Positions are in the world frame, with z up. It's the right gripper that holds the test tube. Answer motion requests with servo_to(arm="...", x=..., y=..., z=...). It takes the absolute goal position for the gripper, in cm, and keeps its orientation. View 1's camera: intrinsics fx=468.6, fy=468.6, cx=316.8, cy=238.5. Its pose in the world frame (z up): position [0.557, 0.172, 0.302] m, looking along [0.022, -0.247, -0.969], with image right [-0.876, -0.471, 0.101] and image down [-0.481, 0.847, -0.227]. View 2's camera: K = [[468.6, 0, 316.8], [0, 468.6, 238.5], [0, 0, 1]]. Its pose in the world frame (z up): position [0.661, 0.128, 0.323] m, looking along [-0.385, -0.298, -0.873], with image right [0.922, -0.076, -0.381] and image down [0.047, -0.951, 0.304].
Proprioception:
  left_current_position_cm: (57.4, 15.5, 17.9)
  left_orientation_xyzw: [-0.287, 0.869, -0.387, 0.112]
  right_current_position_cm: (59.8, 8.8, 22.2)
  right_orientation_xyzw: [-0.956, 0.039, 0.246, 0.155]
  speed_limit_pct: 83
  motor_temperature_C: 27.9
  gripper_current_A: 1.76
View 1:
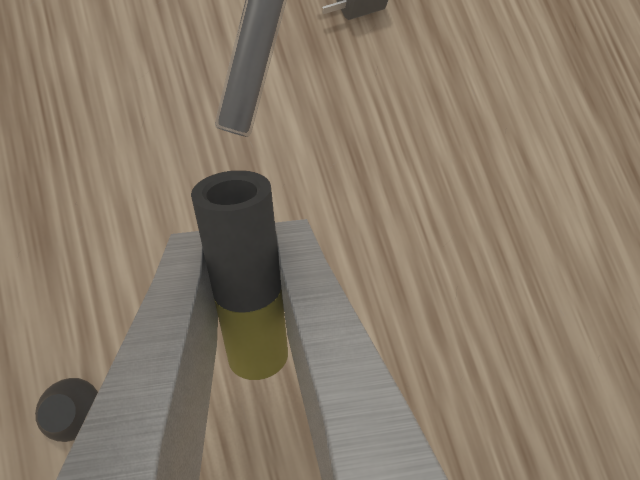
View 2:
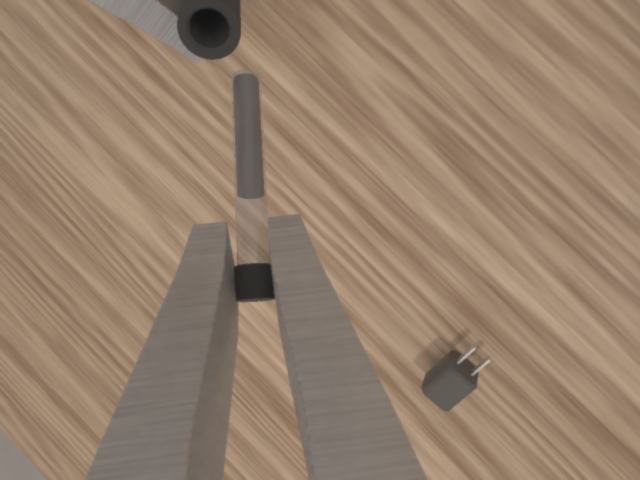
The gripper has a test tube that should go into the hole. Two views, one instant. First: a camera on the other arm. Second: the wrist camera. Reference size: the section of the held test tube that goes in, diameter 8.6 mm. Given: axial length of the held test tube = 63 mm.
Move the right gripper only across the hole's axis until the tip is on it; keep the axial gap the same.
servo_to(arm="right", x=59.3, y=9.7, z=23.1)
